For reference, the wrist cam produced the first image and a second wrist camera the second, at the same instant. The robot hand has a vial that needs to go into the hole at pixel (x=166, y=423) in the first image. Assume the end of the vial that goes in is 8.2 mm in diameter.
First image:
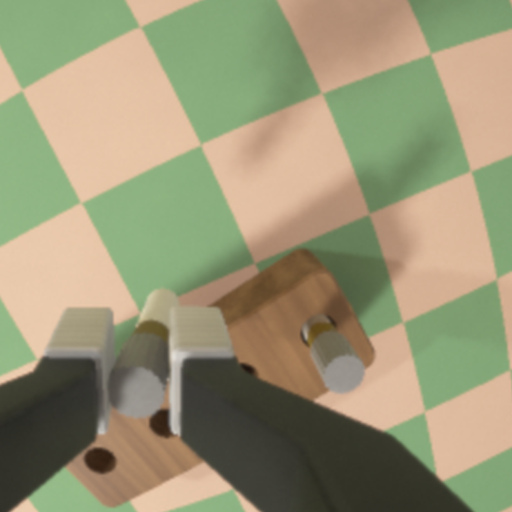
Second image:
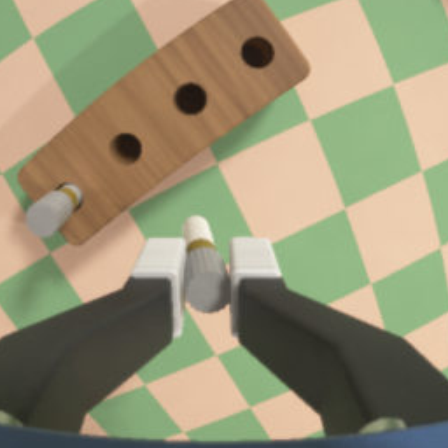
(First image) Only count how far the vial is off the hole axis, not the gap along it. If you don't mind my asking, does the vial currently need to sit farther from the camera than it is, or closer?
farther

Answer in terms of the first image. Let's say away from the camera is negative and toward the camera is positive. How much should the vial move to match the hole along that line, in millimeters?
-39.8 mm

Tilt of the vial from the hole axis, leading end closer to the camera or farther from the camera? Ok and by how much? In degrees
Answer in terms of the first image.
0°

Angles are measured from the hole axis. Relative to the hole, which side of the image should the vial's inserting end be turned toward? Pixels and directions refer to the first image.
Left

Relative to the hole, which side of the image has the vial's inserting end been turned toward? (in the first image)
Right

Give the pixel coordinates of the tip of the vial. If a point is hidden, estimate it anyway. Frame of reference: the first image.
(163, 302)

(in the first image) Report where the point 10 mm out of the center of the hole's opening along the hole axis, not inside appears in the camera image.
(165, 442)

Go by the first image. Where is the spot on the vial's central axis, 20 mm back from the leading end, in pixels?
(153, 334)

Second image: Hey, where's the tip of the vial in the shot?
(195, 227)

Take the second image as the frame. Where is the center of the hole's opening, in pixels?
(190, 99)

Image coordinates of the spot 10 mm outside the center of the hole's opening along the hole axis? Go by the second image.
(190, 98)

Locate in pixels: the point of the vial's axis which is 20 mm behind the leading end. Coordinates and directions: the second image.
(200, 250)

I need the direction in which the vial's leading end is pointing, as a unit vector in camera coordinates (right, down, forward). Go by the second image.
[-0.12, -0.38, 0.92]

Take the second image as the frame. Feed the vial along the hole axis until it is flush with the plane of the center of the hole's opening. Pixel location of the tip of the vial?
(195, 221)

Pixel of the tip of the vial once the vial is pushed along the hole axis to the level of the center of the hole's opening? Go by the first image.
(164, 294)

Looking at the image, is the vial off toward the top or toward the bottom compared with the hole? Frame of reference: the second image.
It's off toward the bottom of the image.

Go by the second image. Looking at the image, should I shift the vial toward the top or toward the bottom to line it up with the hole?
Shift it toward the top of the image.
